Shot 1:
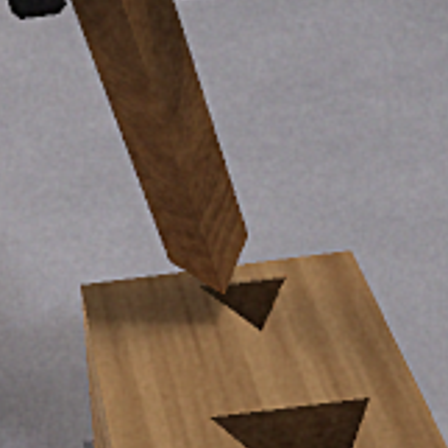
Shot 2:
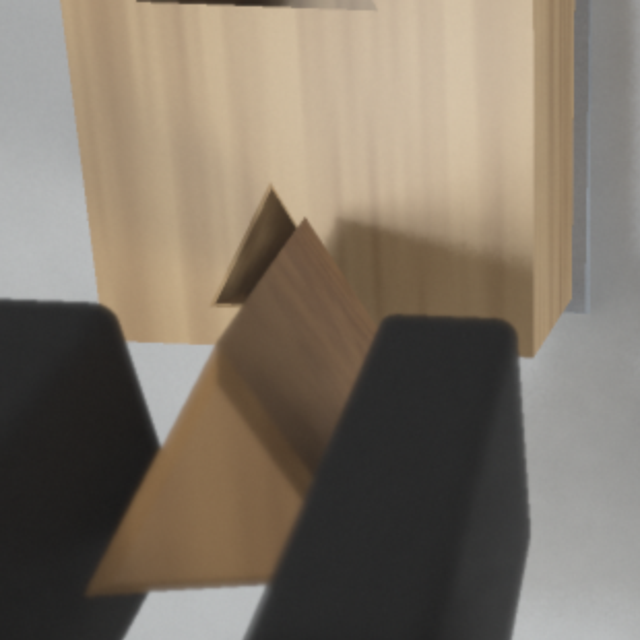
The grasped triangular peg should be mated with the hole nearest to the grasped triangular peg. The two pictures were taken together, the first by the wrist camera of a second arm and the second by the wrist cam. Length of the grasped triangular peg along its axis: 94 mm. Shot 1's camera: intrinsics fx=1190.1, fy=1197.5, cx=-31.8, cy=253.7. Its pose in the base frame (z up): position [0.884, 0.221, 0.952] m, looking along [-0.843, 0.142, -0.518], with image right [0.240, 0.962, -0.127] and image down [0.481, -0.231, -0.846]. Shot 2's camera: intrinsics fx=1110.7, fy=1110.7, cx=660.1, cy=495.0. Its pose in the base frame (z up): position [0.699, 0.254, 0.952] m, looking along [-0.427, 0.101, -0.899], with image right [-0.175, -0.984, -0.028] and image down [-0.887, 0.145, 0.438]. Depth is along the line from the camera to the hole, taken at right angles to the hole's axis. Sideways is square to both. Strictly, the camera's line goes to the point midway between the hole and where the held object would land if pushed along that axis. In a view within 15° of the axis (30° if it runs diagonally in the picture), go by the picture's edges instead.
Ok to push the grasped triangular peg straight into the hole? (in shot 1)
No. Swing the grasped triangular peg's back end 14 degrees right and 4 degrees to the far side, pivoting on its tip. Shift the grasped triangular peg 8 mm right and 1 mm to the near side. Then slide it straight in.
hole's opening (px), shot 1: [249, 297]
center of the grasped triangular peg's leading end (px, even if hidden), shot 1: [214, 267]
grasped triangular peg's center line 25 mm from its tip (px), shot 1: [186, 186]
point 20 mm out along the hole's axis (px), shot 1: [251, 229]
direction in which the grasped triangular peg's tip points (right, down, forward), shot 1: [0.37, 0.71, 0.59]
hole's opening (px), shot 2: [276, 268]
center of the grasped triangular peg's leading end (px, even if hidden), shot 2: [310, 295]
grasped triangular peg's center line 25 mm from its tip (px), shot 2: [299, 326]
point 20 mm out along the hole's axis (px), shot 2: [223, 287]
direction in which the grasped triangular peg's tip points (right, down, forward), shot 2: [-0.23, -0.32, 0.92]
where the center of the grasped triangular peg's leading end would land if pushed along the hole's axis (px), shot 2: [328, 287]
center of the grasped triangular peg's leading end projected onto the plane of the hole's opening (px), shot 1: [214, 294]
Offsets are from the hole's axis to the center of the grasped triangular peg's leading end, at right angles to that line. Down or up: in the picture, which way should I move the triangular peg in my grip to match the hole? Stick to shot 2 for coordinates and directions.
up
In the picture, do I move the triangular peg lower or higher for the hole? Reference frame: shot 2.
Move it higher in the picture.
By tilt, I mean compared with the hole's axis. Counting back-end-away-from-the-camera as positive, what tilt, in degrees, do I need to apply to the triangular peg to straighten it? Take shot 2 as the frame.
14 degrees
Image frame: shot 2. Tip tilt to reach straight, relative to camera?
14° toward the camera.
